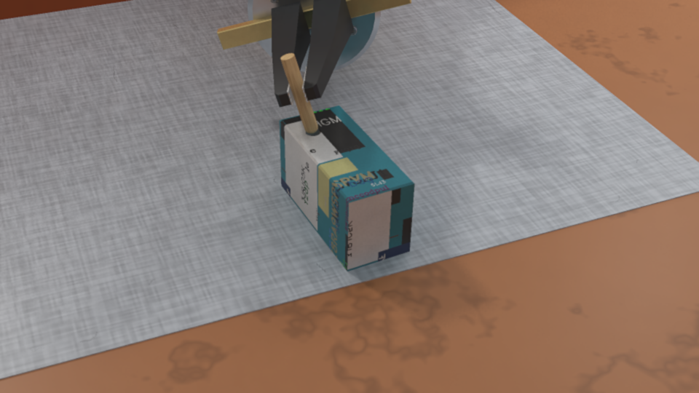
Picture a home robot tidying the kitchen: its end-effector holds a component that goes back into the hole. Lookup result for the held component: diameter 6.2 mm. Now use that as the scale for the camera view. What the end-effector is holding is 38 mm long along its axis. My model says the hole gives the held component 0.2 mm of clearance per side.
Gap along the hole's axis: 0.3 mm
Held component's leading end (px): (312, 132)
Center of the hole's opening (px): (313, 131)

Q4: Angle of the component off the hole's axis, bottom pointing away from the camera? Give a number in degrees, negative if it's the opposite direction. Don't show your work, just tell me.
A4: -5

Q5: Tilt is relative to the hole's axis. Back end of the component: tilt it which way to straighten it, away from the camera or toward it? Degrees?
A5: Toward the camera, 5°
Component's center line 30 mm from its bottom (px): (292, 73)
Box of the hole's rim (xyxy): [305, 127, 320, 135]

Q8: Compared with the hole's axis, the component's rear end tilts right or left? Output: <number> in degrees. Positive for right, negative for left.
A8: -16

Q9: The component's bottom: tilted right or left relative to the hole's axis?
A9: Right
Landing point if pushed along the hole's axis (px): (312, 133)

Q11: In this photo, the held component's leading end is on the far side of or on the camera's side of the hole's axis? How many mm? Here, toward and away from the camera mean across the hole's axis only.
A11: Camera's side, 1.2 mm
